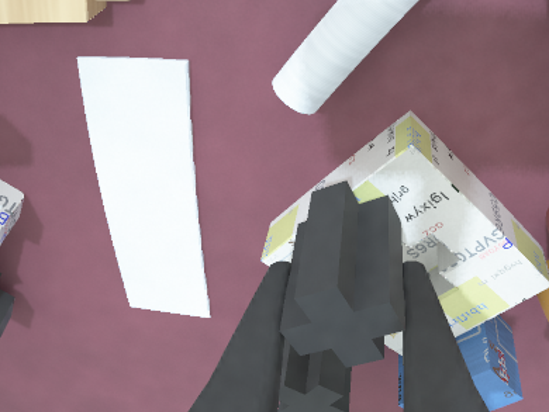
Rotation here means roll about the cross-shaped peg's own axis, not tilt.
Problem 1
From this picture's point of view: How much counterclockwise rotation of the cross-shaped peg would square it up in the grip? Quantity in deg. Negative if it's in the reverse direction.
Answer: -20

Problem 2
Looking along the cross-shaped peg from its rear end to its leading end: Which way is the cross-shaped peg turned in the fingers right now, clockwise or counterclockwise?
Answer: Counterclockwise

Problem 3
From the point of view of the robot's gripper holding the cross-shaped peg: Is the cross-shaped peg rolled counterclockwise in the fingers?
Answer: Yes

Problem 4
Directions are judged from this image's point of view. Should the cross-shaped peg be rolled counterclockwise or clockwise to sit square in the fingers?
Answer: Clockwise
